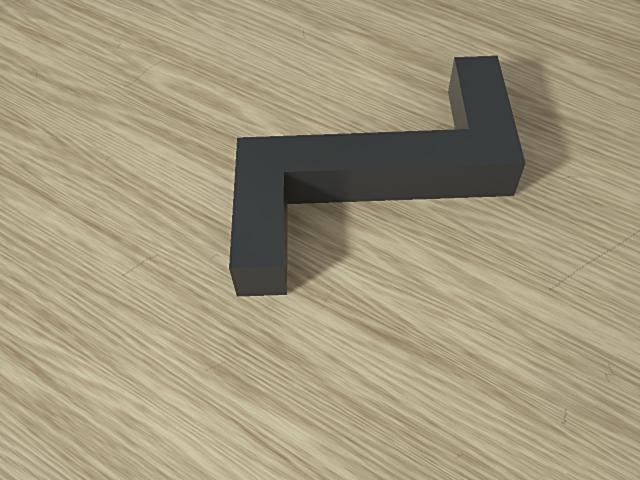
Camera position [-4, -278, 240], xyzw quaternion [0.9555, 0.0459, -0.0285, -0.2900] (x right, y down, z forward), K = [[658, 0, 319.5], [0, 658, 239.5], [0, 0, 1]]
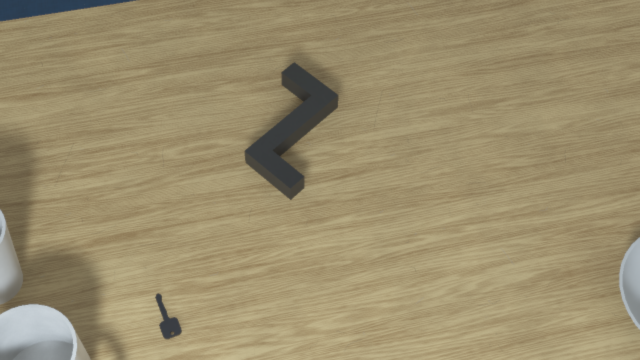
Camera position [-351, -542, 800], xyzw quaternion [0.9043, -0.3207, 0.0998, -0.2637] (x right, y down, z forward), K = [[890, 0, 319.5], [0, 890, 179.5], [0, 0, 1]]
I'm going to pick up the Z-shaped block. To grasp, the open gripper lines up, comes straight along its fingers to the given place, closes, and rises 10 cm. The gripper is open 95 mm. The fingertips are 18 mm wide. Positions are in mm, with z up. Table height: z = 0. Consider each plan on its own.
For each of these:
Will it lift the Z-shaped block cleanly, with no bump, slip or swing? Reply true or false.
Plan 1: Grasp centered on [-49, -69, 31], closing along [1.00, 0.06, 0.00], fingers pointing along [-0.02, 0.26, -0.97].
false
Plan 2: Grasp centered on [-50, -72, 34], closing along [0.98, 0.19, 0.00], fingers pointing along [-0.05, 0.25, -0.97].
false
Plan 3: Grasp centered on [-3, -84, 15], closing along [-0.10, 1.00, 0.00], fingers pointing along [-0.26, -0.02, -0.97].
true
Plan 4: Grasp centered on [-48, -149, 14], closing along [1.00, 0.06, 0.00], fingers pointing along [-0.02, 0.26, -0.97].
true
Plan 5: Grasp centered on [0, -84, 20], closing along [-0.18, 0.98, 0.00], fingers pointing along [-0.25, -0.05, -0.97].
true
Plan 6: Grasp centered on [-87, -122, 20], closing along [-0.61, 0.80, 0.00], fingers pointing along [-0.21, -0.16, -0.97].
false
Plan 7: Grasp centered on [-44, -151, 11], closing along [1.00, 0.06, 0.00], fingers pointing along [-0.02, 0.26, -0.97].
true
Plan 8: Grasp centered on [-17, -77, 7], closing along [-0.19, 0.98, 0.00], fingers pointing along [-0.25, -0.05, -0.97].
true
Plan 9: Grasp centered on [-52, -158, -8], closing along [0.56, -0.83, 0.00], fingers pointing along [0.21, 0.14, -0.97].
false
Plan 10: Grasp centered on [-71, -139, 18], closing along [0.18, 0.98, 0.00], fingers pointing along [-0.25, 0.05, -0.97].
false
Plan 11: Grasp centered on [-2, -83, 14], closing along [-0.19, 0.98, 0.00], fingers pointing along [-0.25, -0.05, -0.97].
true
